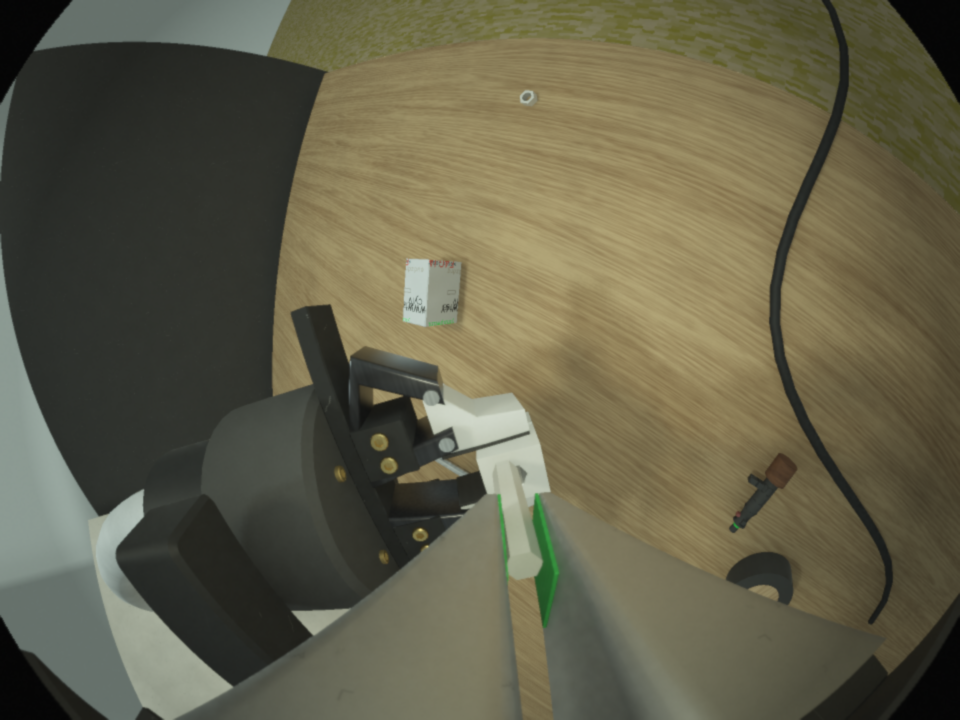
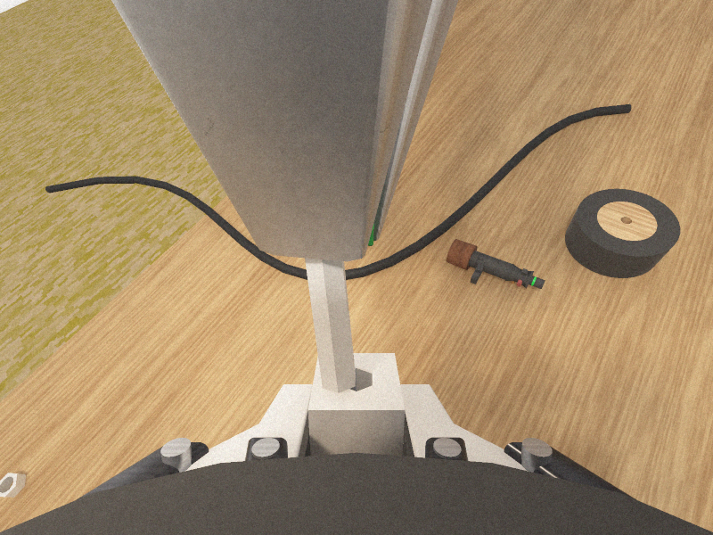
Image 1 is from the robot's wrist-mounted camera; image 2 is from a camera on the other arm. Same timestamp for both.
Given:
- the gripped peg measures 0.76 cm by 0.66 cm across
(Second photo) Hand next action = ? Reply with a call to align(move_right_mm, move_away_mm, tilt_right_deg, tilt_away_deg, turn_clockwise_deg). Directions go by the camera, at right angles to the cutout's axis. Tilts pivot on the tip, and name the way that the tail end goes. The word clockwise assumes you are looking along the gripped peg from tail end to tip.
align(3.5, 2.3, 5, -3, -1)

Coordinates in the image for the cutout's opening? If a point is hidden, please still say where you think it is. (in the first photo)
(514, 476)

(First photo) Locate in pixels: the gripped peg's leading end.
(504, 470)

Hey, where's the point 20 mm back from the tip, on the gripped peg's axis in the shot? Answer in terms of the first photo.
(511, 505)

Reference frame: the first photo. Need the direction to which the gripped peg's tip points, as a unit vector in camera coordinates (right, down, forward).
[-0.02, -0.12, 0.99]

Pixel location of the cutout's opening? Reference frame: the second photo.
(356, 378)

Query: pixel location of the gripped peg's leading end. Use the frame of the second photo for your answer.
(339, 381)

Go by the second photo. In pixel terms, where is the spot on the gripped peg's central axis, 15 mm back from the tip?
(331, 314)

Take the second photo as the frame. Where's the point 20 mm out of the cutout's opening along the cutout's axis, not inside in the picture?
(356, 290)

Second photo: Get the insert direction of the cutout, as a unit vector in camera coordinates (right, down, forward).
[0.00, 0.94, 0.33]

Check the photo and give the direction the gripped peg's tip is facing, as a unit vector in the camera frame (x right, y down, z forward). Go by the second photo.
[0.09, 0.95, 0.29]

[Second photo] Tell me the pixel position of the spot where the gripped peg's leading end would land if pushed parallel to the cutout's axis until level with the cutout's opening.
(339, 385)

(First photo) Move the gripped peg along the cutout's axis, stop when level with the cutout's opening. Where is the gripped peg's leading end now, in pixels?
(504, 469)

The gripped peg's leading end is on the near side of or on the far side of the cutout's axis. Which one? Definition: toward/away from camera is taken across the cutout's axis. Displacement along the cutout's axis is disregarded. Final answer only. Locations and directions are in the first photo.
Near side

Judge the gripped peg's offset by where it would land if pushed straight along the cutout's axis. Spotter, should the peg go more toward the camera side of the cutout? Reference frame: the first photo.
No

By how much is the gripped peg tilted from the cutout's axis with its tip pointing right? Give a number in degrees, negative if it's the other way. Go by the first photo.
-2
